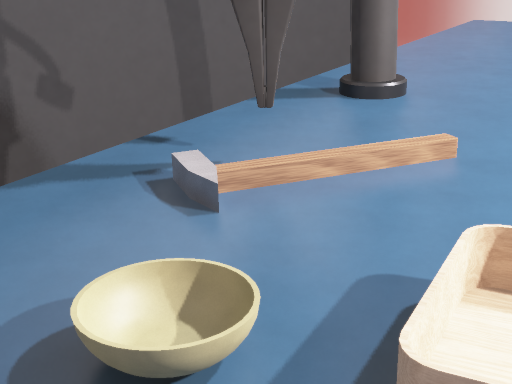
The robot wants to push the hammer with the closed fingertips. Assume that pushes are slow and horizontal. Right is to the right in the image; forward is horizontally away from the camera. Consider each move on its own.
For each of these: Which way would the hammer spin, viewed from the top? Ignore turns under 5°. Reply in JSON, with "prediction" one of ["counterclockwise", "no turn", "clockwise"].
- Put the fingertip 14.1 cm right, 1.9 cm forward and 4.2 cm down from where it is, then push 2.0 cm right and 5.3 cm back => {"prediction": "clockwise"}
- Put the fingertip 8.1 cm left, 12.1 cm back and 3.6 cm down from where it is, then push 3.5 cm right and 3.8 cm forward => {"prediction": "no turn"}
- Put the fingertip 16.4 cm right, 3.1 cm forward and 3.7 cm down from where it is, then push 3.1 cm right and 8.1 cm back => {"prediction": "clockwise"}
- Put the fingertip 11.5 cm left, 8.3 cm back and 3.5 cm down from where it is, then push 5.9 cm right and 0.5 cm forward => {"prediction": "no turn"}
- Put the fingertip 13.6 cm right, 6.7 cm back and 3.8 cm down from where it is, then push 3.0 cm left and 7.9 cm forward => {"prediction": "counterclockwise"}
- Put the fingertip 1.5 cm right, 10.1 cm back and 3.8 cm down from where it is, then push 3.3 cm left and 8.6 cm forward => {"prediction": "counterclockwise"}
